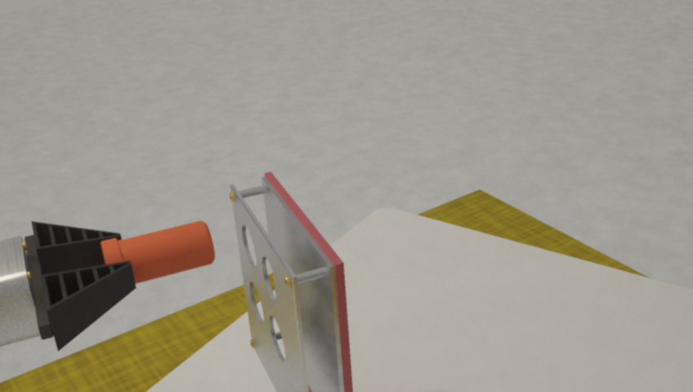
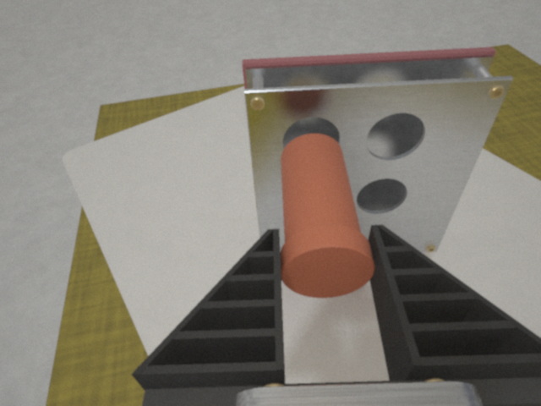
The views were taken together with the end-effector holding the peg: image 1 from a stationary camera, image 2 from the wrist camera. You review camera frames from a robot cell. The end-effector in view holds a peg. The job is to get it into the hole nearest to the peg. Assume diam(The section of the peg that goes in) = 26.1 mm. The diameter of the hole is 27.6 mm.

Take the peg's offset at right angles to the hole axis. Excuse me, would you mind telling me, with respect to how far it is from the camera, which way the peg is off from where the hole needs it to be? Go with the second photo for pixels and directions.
Too near the camera

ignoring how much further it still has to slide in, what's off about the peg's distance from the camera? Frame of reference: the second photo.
it's too close
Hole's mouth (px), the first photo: (249, 247)
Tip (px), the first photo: (209, 241)
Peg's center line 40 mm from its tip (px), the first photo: (140, 258)
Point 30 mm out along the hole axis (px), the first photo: (199, 259)
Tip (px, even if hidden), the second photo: (311, 156)
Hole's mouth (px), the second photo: (311, 141)
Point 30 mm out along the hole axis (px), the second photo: (317, 184)
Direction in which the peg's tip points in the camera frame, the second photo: [-0.01, -0.72, 0.69]
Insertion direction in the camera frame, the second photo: [-0.01, -0.72, 0.69]
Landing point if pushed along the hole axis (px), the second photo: (307, 125)
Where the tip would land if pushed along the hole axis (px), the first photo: (246, 232)

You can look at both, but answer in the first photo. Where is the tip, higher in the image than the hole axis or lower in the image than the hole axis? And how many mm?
Higher, 9.0 mm
